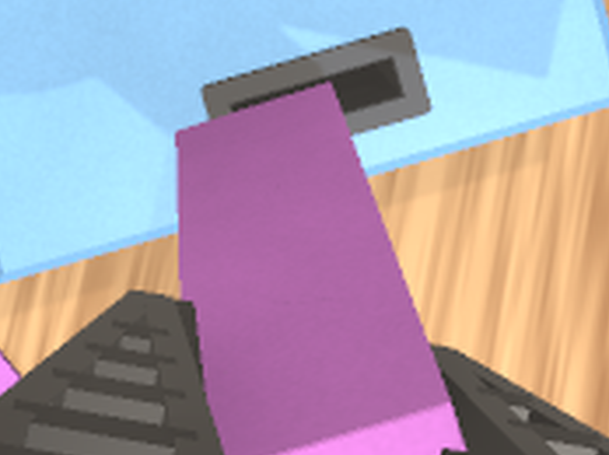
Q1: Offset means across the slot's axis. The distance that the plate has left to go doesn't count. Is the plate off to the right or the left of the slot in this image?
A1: The left
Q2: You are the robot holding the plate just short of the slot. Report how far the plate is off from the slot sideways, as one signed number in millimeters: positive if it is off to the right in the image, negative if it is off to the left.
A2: -7.7 mm
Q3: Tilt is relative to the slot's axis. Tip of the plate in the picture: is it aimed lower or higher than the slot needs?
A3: higher
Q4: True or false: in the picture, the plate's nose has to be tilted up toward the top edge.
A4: False
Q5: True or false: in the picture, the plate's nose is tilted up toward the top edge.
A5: True
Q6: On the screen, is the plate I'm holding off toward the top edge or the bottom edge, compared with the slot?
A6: bottom
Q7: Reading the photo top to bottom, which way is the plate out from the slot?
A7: Toward the bottom
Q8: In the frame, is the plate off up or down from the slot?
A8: down
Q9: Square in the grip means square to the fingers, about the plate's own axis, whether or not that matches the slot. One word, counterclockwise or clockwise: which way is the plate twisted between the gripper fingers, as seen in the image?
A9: counterclockwise
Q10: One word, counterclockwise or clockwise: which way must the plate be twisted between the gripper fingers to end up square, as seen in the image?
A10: clockwise
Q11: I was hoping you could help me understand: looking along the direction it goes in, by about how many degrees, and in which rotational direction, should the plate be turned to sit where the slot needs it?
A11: 2.1° clockwise
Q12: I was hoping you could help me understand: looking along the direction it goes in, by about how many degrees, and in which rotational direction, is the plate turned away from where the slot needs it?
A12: 2.1° counterclockwise
